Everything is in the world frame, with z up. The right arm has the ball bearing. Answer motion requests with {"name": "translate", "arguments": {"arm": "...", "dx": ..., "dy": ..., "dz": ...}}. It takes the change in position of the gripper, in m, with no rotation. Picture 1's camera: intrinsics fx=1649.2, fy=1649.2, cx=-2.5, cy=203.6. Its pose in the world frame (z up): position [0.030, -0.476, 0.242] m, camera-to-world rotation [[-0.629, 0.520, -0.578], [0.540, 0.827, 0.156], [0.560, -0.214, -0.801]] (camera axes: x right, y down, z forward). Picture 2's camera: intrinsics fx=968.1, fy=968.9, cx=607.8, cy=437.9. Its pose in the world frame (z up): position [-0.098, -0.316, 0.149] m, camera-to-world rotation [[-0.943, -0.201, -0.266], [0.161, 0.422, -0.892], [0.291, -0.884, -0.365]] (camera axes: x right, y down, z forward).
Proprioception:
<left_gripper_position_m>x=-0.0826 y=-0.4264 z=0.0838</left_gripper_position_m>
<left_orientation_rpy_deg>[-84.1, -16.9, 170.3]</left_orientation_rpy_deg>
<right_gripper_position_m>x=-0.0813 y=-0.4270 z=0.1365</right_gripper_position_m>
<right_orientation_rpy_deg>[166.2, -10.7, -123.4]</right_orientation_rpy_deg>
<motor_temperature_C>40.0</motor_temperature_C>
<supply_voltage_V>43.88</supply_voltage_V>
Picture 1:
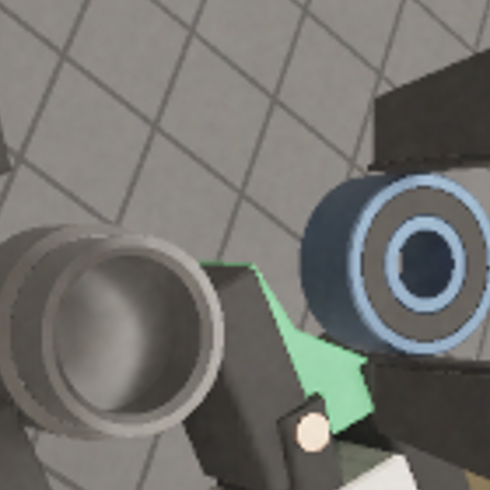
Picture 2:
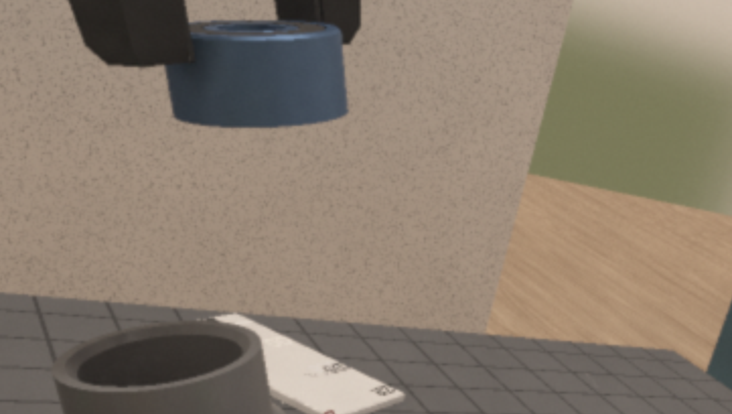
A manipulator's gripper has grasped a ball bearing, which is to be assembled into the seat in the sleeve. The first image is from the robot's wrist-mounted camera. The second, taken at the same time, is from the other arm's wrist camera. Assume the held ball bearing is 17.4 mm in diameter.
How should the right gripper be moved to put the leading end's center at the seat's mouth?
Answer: {"name": "translate", "arguments": {"arm": "right", "dx": 0.0070, "dy": -0.0016, "dz": -0.0297}}
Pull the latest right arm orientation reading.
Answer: [166.2, -10.7, -123.4]
